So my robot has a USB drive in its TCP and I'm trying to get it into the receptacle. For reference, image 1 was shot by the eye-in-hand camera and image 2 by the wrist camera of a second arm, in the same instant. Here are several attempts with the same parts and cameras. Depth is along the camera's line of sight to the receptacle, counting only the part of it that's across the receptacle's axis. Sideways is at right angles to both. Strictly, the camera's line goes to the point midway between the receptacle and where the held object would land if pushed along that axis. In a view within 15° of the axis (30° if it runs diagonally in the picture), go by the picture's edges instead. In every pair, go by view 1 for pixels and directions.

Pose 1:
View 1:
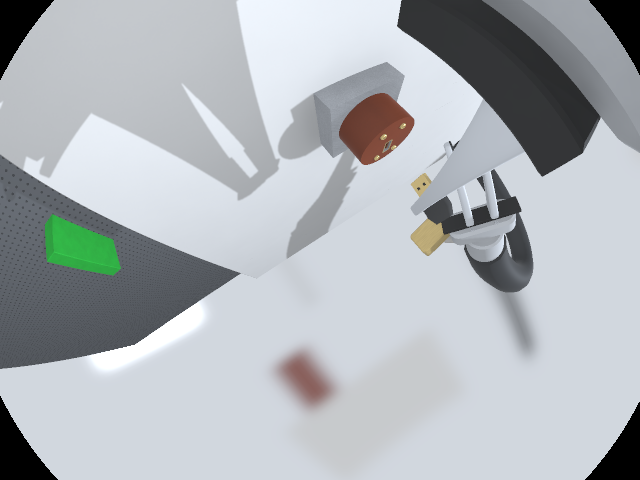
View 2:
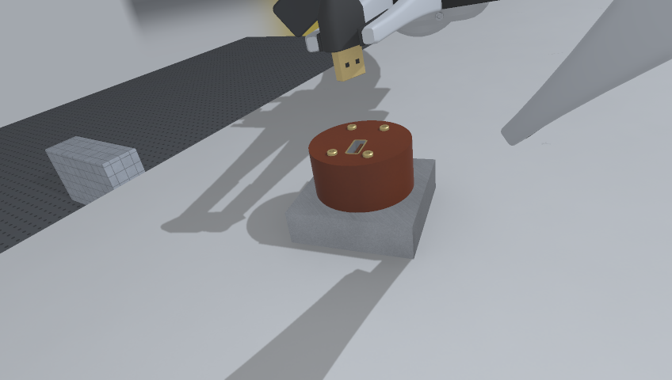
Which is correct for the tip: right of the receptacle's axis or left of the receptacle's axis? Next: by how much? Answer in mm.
1.7 mm right
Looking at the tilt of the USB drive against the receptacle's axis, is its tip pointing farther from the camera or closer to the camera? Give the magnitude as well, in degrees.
3.1° farther
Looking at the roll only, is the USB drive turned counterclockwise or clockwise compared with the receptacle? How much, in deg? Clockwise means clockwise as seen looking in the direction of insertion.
31.4° clockwise
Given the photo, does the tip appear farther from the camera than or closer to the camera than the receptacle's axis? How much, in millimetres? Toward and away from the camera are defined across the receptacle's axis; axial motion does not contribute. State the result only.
2.5 mm closer
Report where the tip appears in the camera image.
[417, 178]

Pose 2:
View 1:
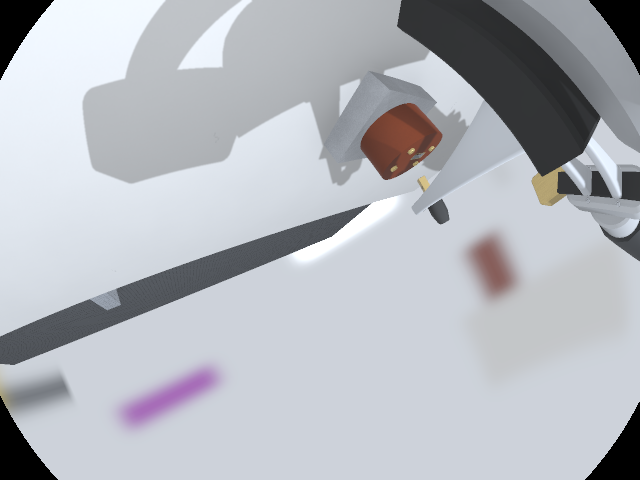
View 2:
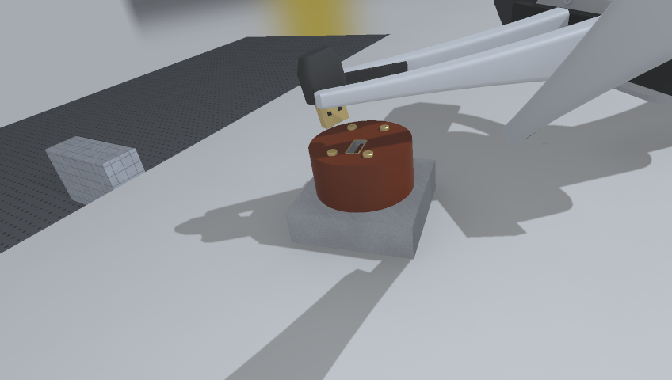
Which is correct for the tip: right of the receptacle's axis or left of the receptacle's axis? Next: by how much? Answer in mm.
7.3 mm left
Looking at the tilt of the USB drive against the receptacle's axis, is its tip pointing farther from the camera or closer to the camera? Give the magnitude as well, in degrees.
6.0° closer
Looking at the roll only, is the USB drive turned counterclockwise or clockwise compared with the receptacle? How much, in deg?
36.6° clockwise
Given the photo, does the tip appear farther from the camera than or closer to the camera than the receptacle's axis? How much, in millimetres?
3.7 mm farther
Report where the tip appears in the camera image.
[420, 178]
